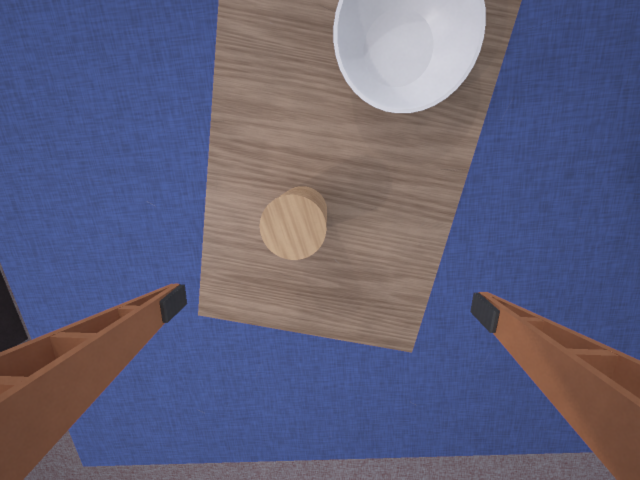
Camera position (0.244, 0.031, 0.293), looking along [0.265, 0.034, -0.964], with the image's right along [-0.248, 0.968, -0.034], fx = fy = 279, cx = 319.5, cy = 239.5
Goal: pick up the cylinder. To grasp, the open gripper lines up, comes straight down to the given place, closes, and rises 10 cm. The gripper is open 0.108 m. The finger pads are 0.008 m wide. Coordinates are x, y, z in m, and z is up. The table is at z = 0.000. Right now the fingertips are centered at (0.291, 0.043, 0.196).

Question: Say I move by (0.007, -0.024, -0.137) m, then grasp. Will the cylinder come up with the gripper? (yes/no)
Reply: yes

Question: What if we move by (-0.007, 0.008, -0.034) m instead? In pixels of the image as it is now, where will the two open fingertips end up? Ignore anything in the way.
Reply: (237, 254) and (458, 259)

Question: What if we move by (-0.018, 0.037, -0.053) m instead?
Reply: (303, 239) and (500, 243)
